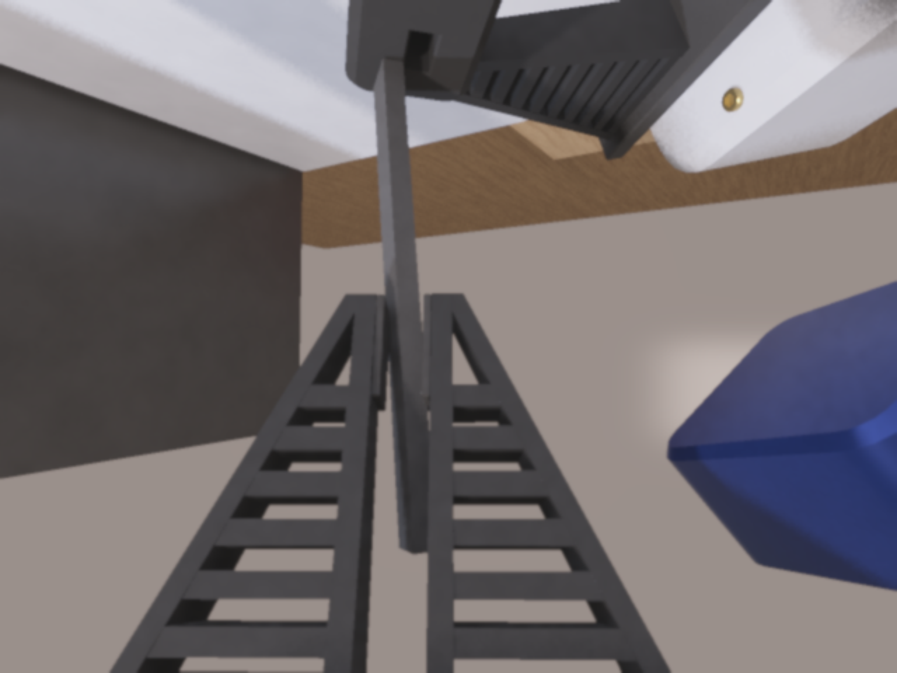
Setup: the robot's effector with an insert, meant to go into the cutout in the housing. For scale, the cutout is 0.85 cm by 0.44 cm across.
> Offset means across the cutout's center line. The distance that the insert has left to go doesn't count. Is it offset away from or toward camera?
Away
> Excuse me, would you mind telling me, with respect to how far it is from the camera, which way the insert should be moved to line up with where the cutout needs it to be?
Nearer the camera
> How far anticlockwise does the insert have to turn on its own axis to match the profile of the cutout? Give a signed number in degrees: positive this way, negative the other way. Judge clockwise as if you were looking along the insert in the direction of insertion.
6.7
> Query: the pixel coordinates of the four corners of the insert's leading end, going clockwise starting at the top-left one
(382, 58), (403, 61), (392, 91), (373, 88)
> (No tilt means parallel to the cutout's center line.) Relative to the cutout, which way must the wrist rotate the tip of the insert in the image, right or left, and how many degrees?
Right, 4.4 degrees
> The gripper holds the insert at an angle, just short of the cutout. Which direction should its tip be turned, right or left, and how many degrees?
Right, 4.4 degrees
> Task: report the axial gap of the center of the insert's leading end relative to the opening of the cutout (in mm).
0
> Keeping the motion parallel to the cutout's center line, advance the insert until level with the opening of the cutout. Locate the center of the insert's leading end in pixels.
(387, 73)
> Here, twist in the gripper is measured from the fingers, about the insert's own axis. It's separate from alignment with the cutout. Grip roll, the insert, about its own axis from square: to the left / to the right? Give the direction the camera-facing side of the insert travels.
Right
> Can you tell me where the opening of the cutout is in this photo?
(420, 54)
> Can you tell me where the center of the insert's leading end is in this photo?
(387, 75)
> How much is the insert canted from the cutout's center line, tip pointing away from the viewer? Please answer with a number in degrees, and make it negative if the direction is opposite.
-0.3
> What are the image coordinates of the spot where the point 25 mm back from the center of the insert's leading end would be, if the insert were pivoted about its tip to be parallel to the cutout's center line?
(384, 212)
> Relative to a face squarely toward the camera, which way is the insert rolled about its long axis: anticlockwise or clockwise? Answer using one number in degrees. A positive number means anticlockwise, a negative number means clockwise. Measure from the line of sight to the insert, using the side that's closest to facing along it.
-15.8
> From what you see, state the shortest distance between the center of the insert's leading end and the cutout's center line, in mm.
7
